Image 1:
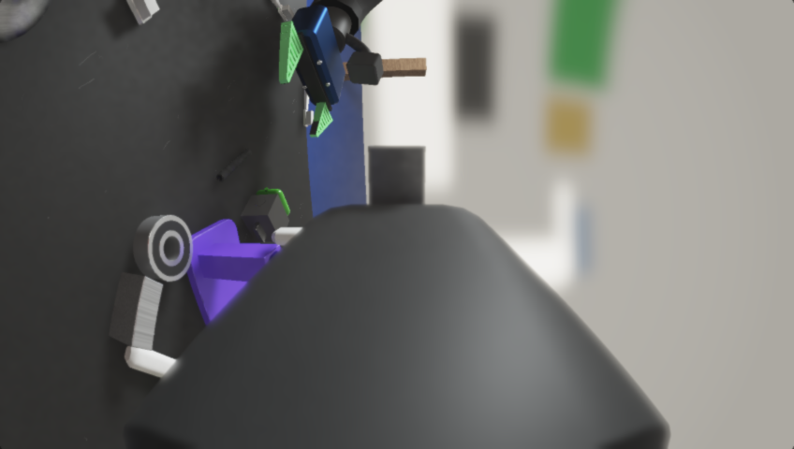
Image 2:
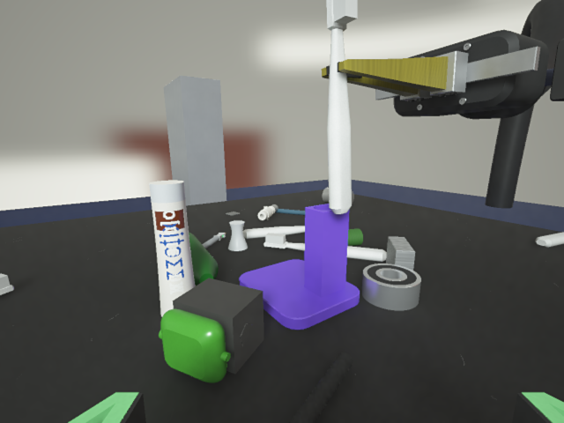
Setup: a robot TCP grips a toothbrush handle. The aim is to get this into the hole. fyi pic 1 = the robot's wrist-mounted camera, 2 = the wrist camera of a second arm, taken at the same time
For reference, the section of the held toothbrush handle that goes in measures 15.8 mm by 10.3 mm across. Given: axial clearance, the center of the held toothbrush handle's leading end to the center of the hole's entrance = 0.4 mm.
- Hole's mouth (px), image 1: [275, 263]
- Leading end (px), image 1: [274, 236]
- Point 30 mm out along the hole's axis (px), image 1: [313, 264]
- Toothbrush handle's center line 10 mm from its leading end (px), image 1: [287, 236]
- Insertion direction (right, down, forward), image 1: [-1.00, 0.01, 0.06]
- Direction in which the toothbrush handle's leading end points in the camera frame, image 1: [-1.00, 0.00, 0.00]
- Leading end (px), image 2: [340, 212]
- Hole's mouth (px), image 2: [327, 207]
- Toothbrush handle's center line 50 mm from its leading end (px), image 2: [339, 133]
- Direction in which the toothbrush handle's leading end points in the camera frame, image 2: [0.07, 0.97, 0.25]
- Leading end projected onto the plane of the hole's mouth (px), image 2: [340, 213]
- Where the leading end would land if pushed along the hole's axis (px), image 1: [273, 236]
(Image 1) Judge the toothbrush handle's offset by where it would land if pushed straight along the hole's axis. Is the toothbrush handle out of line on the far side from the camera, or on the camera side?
On the camera side, 2.1 mm.
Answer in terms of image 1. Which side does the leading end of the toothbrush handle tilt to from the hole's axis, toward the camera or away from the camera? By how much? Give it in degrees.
Toward, 4°
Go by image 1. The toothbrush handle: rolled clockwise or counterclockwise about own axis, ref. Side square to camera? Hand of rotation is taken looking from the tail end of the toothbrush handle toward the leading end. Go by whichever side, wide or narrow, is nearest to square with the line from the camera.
Counterclockwise
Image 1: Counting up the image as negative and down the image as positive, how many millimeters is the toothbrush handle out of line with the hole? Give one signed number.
-18.9 mm
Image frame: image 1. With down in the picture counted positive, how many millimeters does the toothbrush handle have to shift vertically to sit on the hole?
18.9 mm
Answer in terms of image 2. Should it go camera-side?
No.
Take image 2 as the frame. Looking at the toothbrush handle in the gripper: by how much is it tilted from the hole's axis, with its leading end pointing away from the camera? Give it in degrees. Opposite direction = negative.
1
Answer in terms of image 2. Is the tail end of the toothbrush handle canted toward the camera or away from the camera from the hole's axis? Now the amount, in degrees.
Toward, 1°
